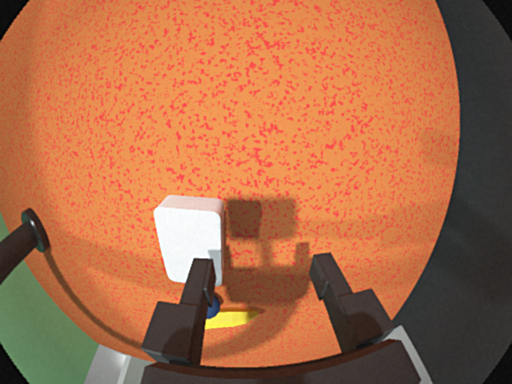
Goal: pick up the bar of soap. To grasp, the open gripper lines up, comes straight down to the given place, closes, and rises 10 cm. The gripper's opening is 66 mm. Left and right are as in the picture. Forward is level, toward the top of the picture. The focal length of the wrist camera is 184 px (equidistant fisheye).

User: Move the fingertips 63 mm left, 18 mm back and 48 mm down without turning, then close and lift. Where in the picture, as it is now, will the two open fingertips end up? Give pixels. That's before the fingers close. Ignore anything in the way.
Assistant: (163, 243) and (227, 245)

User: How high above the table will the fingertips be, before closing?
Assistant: 11 mm

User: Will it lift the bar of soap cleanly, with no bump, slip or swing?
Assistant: Yes.

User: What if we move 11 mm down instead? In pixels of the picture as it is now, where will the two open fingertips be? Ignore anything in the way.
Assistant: (216, 257) and (306, 254)

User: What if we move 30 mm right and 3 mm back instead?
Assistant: (259, 270) and (346, 261)

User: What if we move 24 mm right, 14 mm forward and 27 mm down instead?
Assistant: (249, 229) and (331, 225)

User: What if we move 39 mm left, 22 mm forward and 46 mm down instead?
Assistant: (176, 209) and (252, 208)

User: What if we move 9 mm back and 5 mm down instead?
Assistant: (217, 271) and (306, 267)

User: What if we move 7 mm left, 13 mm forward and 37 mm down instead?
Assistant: (210, 224) and (291, 222)

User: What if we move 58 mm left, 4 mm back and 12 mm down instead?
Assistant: (149, 256) and (229, 261)

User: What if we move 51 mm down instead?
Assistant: (222, 228) and (294, 226)
